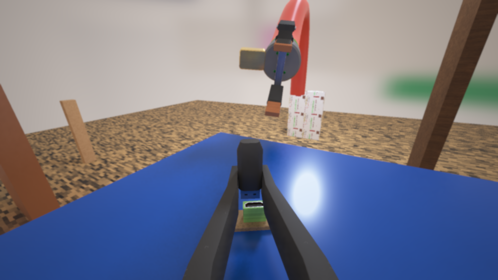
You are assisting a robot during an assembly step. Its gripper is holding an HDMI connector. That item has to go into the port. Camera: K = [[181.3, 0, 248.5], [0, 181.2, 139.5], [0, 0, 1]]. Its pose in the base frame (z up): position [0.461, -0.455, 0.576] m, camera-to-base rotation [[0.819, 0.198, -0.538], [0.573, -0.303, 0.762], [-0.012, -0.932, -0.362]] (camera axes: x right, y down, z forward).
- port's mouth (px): [254, 204]
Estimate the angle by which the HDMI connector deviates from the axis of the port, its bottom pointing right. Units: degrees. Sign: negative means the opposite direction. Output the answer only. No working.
0
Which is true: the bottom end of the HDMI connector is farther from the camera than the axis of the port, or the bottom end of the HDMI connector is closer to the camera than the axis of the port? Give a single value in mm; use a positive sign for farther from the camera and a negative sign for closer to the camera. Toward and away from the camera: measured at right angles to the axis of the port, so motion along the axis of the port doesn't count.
-2.8
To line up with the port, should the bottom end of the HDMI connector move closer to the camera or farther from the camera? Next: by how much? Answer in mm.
farther, 2.8 mm
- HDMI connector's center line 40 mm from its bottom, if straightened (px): [249, 147]
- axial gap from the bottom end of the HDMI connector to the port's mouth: 9.3 mm
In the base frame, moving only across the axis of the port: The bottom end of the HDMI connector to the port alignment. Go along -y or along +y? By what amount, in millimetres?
+y, 4.1 mm
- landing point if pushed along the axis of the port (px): [250, 207]
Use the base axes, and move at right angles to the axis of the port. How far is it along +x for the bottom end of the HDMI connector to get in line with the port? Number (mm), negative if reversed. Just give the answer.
+1.0
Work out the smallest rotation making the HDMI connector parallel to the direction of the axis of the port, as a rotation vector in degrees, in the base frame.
[-2, -2, 0]
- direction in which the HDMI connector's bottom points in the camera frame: [0.01, 0.91, 0.41]
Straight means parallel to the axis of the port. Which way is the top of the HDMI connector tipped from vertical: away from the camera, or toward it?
toward
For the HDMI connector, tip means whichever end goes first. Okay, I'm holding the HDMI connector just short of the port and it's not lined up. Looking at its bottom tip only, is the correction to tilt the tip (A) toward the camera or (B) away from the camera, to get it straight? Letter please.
A
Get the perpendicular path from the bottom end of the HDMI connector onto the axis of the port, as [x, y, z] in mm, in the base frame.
[1.0, 4.1, 0.0]
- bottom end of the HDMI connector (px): [250, 196]
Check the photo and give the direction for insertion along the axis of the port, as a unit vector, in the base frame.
[0.00, 0.00, -1.00]
